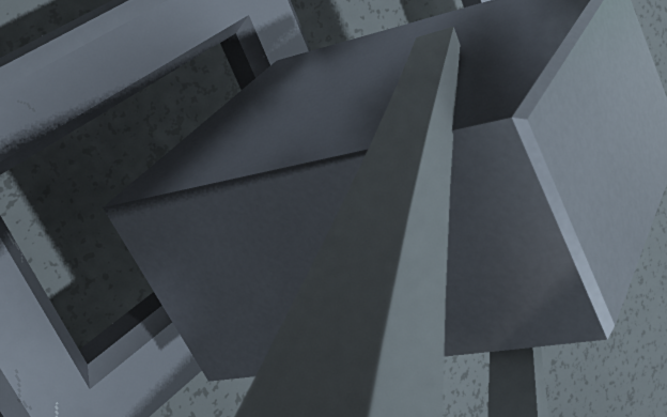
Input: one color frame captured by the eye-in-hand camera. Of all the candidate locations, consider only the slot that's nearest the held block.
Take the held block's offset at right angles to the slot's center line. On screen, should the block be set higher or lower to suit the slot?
higher
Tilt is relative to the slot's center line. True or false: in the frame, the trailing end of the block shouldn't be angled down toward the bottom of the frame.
False
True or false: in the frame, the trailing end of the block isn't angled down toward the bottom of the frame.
True
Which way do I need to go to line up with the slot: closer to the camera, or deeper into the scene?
Closer to the camera.
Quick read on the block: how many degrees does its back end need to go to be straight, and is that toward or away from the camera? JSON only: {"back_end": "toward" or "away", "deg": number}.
{"back_end": "toward", "deg": 9}
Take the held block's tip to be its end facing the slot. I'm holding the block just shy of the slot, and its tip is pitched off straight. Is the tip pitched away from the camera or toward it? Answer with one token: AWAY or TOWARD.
TOWARD
